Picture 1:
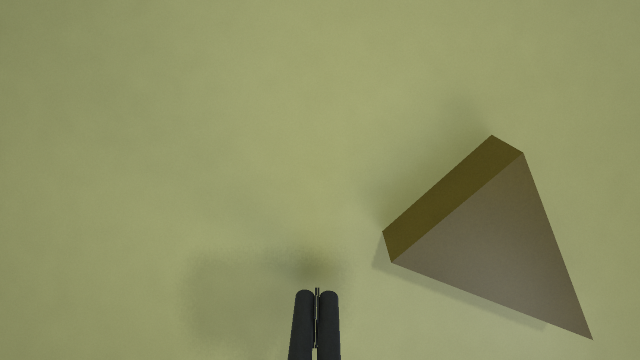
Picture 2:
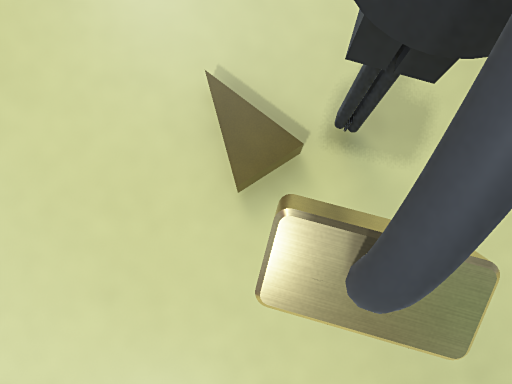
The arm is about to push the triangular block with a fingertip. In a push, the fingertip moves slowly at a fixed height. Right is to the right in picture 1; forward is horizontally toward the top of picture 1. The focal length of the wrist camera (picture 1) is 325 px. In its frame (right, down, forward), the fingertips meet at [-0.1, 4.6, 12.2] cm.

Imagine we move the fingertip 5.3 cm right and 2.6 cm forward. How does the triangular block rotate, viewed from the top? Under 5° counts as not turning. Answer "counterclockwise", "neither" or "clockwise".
clockwise

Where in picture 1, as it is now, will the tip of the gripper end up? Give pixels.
[472, 245]

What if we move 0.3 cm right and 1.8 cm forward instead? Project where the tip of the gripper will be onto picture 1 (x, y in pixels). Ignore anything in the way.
[324, 261]

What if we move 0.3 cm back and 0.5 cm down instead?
[317, 299]
